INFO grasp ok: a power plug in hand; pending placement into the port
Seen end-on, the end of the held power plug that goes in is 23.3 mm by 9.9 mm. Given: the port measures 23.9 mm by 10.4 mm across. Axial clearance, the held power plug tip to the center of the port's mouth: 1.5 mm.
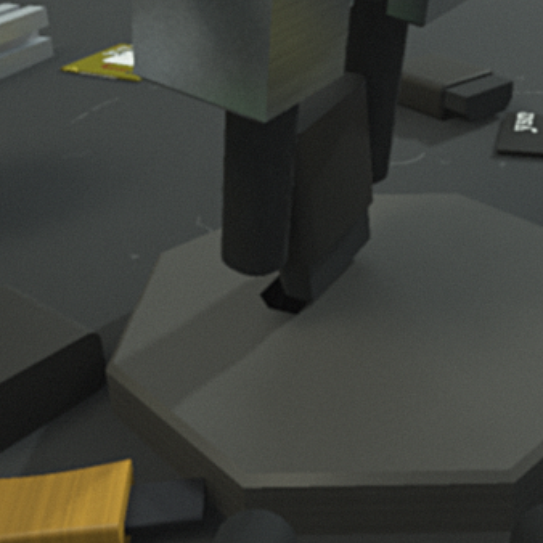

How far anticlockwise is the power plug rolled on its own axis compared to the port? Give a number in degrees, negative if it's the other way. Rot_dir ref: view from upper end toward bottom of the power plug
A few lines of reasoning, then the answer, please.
Across its bottom, its midline runs from [302, 258] to [343, 270]
Matched to the port, that would run from [300, 259] to [344, 268]
So it's rolled about 5° clockwise
Answer: -5
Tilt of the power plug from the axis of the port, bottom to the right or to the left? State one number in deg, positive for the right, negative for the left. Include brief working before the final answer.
Bottom at [322, 264]
30 mm back along its center line: [308, 135]
If it were straight, that would be at [316, 127]
The difference has a component of 8.0 px to the left
At about 5.32 px/mm, that's 8.0 / 5.32 = 1.5 mm
Its upper end leans asin(1.5 / 30) = 3° that way, so its bottom points to the right
Answer: 3
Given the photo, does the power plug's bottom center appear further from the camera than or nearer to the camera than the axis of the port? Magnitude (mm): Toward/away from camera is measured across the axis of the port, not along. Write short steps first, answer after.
Bottom at [322, 264], port at [302, 278]
Gap along the axis ≈ 1.5 mm
Pushed straight in, it lands at [322, 270]
Its miss has a component of 6.8 px further from the camera
Scale that way ≈ 2.55 px/mm
Offset = 6.8 / 2.55 = 2.7 mm
Answer: Further, 2.7 mm
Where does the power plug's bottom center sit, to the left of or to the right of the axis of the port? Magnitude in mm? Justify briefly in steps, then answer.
Bottom at [322, 264], port at [302, 278]
Gap along the axis ≈ 1.5 mm
Pushed straight in, it lands at [322, 270]
Its miss has a component of 20.9 px to the right
Scale that way ≈ 4.94 px/mm
Offset = 20.9 / 4.94 = 4.2 mm
Answer: Right, 4.2 mm
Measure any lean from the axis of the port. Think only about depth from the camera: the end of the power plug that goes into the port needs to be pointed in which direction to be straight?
Toward the camera
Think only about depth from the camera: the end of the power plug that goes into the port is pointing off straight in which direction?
Away from the camera
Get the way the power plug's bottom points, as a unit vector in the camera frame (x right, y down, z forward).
[0.04, 0.86, 0.51]
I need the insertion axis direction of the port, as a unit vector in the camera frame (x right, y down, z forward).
[0.00, 0.91, 0.41]
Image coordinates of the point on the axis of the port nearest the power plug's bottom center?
[301, 272]
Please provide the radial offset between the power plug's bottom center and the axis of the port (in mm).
5.0 mm
